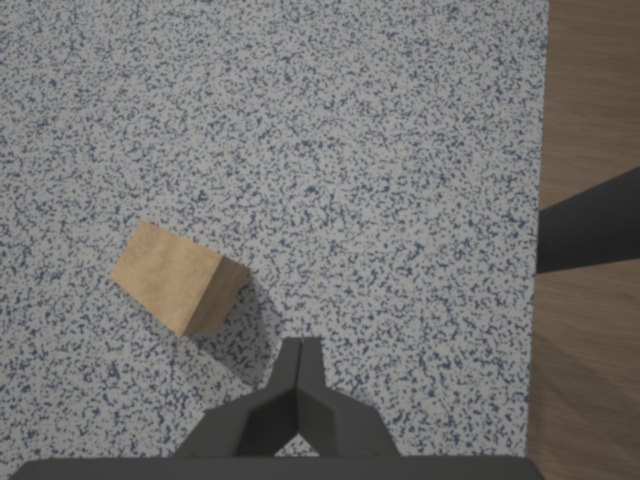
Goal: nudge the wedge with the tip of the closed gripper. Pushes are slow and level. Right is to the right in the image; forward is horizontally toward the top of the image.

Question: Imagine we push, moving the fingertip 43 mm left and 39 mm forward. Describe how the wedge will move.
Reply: It slides, and turns counterclockwise by about 25° (seen from above).
